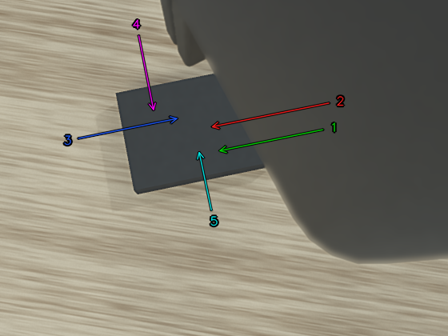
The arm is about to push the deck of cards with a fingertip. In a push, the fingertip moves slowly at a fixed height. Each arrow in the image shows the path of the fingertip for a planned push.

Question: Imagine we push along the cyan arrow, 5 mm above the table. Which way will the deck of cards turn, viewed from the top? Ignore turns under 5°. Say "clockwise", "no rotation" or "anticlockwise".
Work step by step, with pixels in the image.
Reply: The push goes from (211, 210) to (199, 152).
In the image, it goes mostly up.
The center of mass is at (195, 130).
The push's line passes through the center of mass.
Pushing up, through the center of mass, slides it with almost no turn.
Answer: no rotation
